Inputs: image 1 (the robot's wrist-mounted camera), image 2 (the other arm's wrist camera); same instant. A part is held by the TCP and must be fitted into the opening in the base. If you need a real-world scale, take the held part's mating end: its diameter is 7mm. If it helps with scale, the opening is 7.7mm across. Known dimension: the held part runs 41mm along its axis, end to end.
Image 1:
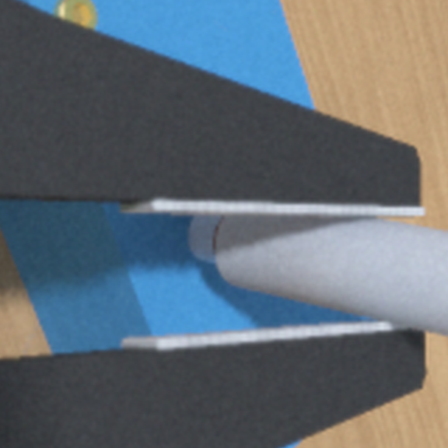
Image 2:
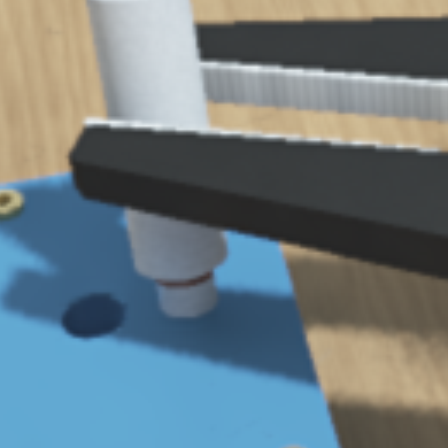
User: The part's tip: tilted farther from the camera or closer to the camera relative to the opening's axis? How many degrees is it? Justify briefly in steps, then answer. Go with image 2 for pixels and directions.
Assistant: If it were straight, the part would be seen about 49° from end-on
It's seen about 61° from end-on
Its back end leans 61 - 49 = 12° farther from the camera, so its tip points closer to the camera
=> 12 deg closer
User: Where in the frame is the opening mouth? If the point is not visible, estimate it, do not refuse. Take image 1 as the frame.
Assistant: (267, 210)
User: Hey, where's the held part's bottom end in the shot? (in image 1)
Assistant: (207, 232)
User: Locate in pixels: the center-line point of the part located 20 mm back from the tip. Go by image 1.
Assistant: (337, 260)
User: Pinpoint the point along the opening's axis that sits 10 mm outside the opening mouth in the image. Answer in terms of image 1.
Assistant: (325, 207)
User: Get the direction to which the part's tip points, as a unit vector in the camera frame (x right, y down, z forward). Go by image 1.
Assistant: [-0.82, -0.15, 0.55]
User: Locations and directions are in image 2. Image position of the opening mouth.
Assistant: (93, 315)
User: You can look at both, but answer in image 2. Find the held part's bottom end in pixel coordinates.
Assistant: (189, 303)
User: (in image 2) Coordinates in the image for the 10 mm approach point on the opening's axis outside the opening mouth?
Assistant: (79, 252)
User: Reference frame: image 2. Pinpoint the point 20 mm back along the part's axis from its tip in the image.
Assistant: (164, 154)
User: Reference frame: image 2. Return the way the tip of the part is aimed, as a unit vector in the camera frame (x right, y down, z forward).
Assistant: [0.05, 0.87, 0.49]
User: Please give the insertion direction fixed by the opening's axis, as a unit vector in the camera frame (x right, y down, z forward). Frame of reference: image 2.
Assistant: [0.01, 0.75, 0.66]
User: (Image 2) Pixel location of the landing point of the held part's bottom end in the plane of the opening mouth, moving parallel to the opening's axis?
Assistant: (190, 308)
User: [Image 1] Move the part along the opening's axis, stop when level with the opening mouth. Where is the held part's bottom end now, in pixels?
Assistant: (202, 232)
